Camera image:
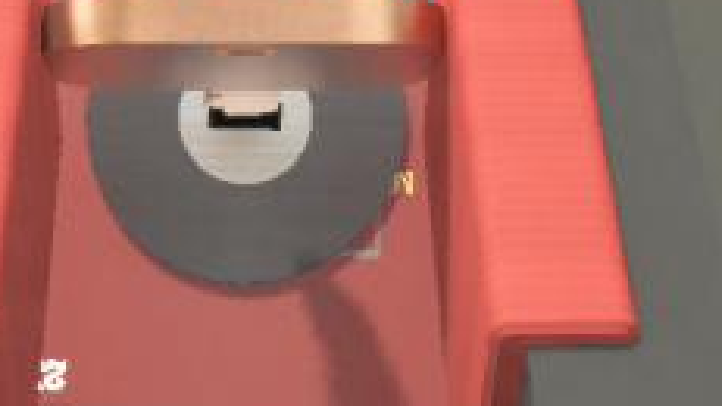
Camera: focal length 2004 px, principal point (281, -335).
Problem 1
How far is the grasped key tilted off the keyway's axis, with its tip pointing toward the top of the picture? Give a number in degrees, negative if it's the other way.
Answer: 0
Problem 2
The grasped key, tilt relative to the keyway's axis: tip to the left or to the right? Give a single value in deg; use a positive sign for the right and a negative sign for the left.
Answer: 0
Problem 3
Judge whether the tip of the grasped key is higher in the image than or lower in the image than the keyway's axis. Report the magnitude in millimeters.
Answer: 0.0 mm
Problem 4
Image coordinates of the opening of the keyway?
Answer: (245, 116)
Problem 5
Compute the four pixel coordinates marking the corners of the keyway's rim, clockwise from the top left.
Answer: (209, 101), (282, 103), (281, 130), (208, 128)
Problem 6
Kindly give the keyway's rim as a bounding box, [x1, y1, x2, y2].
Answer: [208, 101, 282, 130]
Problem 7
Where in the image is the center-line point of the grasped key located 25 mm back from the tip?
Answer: (241, 67)
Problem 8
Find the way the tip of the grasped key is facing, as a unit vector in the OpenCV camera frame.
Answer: [-0.03, 0.32, 0.95]
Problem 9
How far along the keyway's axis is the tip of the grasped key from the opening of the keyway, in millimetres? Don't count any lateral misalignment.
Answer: Can't tell exactly from nearly end-on: about 1 to 21 mm. A look from the side would help.
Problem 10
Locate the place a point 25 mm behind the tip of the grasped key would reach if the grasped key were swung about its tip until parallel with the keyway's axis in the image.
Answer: (239, 64)
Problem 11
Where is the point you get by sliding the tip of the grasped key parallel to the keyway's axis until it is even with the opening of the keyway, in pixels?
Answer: (239, 116)
